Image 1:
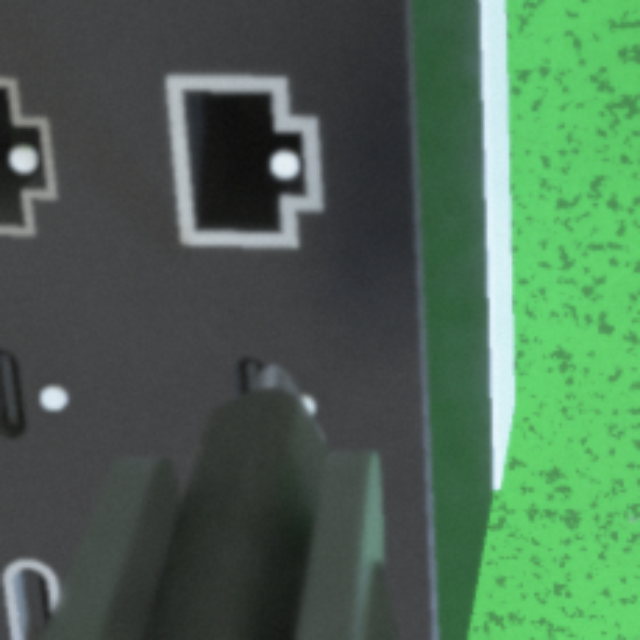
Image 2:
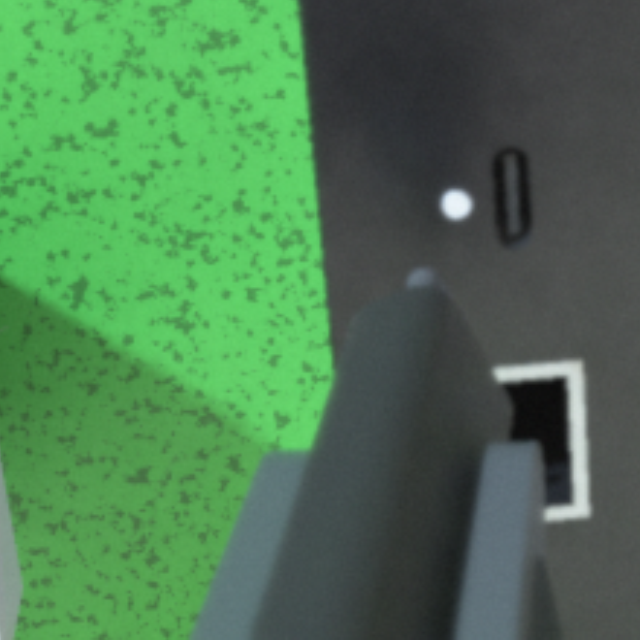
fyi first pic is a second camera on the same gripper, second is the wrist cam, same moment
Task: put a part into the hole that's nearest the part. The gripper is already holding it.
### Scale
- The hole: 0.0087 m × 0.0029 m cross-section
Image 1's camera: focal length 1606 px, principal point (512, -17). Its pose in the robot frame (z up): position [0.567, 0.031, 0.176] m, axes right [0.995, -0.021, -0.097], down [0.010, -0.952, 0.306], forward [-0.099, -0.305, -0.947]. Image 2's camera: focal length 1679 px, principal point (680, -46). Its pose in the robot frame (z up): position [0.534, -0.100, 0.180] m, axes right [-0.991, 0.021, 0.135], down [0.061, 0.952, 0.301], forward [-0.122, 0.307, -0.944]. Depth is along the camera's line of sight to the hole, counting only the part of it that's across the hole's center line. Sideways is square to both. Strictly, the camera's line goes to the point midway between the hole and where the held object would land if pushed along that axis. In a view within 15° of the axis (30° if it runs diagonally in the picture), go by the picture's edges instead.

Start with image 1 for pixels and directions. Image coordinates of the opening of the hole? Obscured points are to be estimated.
(252, 403)
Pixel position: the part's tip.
(291, 408)
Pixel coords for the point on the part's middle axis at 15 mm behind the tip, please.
(267, 531)
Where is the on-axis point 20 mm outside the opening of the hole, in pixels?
(182, 558)
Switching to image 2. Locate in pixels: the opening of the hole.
(512, 199)
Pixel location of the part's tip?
(444, 314)
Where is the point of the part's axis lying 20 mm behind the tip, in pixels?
(406, 481)
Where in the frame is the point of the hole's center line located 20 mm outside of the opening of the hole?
(524, 333)
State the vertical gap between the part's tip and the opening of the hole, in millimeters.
8
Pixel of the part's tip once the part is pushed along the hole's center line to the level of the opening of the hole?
(444, 262)
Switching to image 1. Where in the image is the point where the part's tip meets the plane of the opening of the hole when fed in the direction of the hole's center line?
(314, 354)
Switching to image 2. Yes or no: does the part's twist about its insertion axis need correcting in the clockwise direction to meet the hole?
Yes
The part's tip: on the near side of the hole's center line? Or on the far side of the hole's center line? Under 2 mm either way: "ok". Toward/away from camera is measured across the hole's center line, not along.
far side
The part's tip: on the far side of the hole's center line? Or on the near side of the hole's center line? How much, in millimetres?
5 mm to the far side
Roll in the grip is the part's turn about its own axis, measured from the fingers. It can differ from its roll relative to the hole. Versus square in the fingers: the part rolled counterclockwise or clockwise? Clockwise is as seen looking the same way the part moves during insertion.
counterclockwise
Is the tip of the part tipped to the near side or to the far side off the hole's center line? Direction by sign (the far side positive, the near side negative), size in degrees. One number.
0
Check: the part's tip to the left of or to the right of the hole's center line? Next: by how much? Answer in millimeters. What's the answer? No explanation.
5 mm left
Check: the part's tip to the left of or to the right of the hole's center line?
left
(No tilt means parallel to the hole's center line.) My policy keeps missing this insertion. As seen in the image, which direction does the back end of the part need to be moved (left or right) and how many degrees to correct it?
Right, 7 degrees
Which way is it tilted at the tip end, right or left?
right
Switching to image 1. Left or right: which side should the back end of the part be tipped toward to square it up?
Left
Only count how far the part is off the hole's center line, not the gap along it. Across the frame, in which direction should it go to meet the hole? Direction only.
left
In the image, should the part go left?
Yes
